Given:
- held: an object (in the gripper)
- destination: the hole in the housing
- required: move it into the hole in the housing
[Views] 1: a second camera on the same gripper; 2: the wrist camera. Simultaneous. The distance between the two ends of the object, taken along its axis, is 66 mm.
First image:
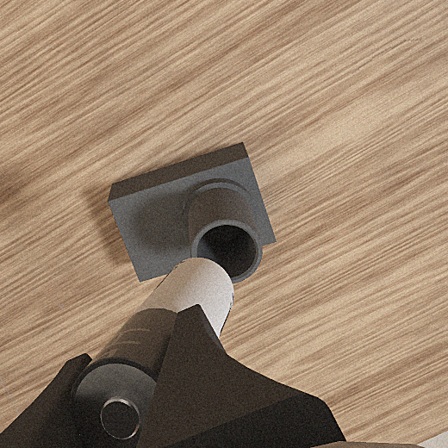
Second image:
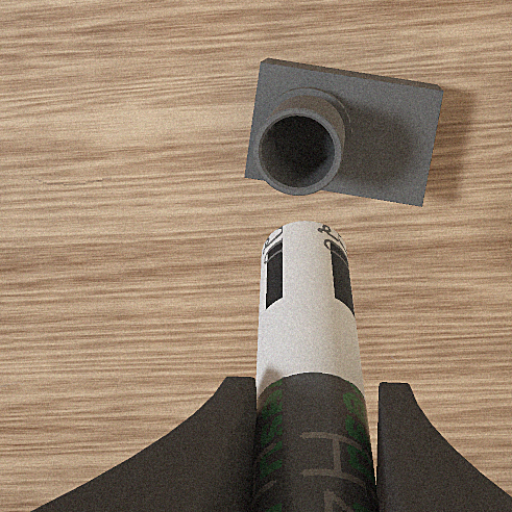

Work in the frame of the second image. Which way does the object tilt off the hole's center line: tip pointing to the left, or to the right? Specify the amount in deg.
6° left
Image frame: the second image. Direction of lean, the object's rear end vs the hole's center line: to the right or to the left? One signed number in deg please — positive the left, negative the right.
-6
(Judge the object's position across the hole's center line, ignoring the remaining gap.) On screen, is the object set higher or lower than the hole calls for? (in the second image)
lower
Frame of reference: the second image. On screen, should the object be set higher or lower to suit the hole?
higher
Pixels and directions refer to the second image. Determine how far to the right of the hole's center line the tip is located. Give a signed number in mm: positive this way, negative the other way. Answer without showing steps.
5
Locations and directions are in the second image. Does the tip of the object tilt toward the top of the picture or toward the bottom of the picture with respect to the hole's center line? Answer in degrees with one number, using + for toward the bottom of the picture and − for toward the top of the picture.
-19
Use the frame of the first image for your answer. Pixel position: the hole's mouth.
[226, 252]
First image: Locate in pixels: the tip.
[199, 291]
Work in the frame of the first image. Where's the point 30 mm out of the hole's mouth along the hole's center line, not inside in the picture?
[235, 304]
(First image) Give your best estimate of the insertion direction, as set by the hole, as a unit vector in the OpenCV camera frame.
[0.04, -0.26, 0.96]
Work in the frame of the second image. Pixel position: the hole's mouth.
[297, 152]
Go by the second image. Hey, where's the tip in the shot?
[304, 254]
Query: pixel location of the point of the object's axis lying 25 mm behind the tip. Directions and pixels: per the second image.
[307, 340]
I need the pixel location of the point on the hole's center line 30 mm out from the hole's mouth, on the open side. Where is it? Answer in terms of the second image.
[286, 179]
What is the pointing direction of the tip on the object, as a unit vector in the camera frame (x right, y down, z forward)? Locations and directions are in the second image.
[-0.03, -0.47, 0.88]
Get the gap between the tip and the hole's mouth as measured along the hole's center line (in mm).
40
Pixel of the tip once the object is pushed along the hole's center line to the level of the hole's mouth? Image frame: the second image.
[315, 203]
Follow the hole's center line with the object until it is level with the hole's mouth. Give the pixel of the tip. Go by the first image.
[194, 224]
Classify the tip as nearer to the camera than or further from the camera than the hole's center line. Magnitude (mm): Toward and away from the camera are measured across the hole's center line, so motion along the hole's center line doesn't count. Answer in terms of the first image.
12 mm nearer
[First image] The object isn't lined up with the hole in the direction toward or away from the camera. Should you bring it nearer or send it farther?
Farther
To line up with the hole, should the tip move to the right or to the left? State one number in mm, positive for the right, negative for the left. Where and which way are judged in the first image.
9
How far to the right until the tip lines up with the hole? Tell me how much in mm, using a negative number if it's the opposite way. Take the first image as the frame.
9
